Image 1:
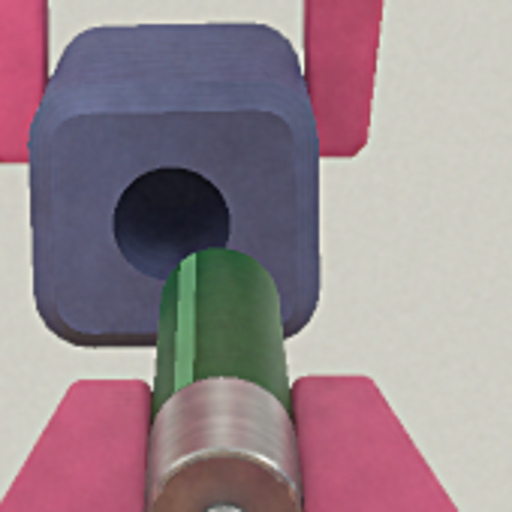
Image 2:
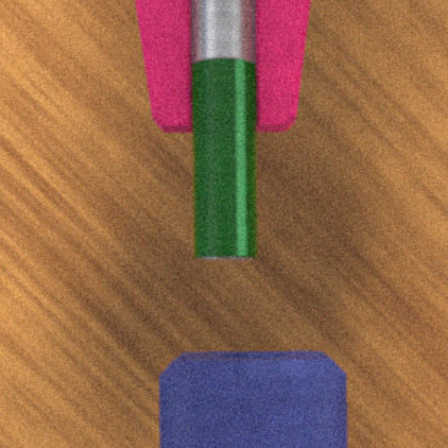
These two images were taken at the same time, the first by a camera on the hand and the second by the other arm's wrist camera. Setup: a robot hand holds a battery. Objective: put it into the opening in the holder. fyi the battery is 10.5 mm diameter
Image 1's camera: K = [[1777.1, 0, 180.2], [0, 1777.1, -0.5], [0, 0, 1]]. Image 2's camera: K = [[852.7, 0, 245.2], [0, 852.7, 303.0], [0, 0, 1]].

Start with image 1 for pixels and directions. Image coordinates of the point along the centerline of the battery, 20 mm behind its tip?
(221, 387)

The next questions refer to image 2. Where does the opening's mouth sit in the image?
(254, 355)

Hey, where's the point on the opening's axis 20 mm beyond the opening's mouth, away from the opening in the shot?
(253, 229)

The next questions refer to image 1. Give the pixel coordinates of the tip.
(219, 304)

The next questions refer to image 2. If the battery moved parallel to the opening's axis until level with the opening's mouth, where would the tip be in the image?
(226, 354)

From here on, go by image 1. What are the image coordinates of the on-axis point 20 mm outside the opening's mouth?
(167, 289)

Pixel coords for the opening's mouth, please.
(171, 224)

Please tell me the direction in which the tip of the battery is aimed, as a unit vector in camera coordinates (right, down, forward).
[0.01, -0.15, 0.99]

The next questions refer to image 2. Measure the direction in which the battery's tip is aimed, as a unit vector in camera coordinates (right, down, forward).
[0.01, 1.00, 0.00]

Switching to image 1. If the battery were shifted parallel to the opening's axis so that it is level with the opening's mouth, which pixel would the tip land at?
(218, 252)

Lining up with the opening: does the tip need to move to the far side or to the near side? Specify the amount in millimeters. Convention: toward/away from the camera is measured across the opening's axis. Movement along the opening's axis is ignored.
3 mm to the near side

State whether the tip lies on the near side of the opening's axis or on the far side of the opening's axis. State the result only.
Far side

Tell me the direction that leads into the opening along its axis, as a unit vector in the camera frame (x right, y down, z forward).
[0.01, -0.15, 0.99]

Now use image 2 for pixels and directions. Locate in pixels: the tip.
(225, 259)
